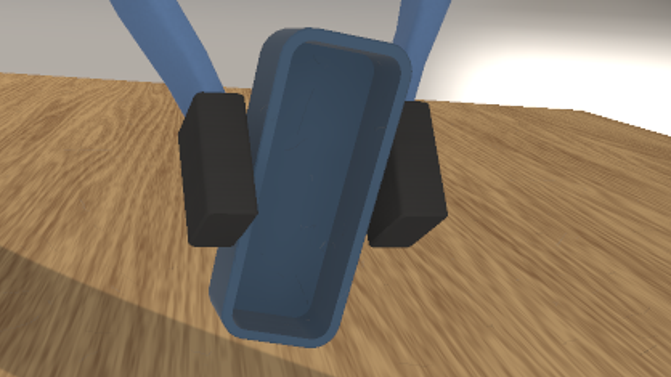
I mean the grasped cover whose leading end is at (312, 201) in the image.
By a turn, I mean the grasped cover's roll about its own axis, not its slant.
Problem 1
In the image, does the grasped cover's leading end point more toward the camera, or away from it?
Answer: toward
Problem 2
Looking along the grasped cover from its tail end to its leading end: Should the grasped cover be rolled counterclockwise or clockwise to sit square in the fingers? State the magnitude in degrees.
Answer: clockwise, 7°
